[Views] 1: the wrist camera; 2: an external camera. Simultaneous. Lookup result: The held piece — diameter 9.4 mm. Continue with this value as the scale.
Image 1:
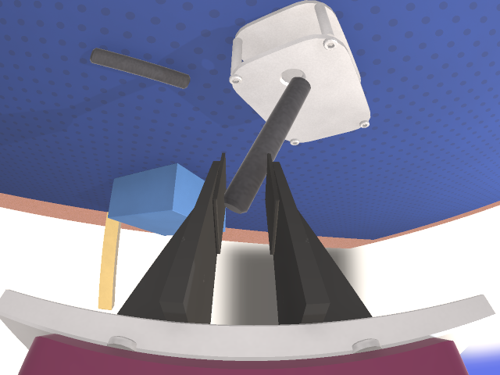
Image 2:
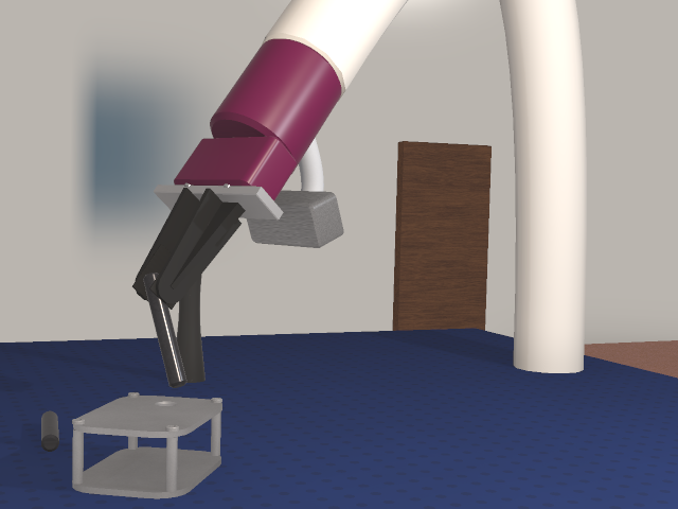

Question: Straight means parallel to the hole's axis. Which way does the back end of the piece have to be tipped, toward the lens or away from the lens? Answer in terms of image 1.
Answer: Away from the lens
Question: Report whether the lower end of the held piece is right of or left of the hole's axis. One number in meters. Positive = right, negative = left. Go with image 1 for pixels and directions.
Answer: 0.0037
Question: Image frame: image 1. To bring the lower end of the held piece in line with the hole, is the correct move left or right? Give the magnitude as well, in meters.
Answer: 0.0037 m left
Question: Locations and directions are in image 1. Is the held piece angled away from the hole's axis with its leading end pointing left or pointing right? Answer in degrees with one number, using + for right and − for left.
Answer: 25
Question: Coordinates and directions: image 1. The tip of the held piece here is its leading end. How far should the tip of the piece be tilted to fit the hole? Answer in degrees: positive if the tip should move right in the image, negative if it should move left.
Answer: -25°
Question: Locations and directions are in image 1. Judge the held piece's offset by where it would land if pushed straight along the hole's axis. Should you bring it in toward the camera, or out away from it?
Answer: Out away from it
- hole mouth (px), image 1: (292, 77)
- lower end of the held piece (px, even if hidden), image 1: (301, 83)
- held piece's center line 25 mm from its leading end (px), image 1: (278, 124)
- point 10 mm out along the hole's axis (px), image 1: (294, 93)
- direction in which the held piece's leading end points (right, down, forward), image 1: [0.45, -0.83, 0.35]
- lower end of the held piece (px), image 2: (178, 386)
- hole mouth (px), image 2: (166, 403)
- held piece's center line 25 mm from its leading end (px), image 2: (167, 340)
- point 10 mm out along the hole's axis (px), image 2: (166, 384)
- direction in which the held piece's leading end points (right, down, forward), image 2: [0.28, 0.92, -0.27]
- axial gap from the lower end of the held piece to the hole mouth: 0.0088 m
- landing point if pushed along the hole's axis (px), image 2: (178, 403)
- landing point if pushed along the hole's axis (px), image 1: (299, 69)
